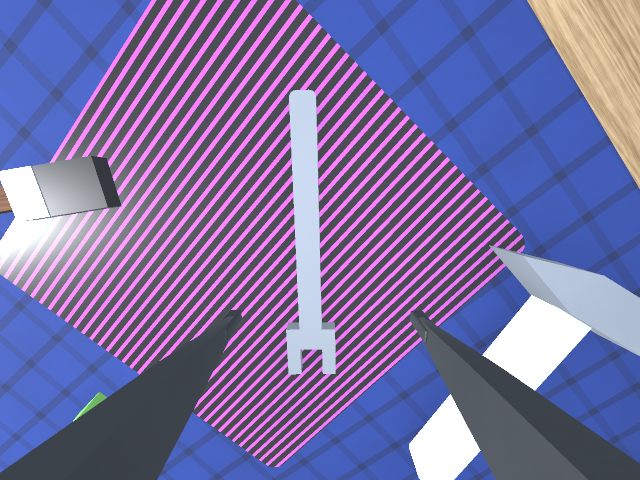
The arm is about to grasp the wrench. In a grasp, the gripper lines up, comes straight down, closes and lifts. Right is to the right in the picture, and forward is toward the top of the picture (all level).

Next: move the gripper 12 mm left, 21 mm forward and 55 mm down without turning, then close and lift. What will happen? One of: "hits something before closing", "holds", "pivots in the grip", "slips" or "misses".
holds

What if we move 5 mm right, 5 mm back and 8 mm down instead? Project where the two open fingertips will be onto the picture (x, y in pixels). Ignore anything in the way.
[254, 316] and [412, 317]

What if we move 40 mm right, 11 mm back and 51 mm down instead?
[313, 295] and [436, 296]
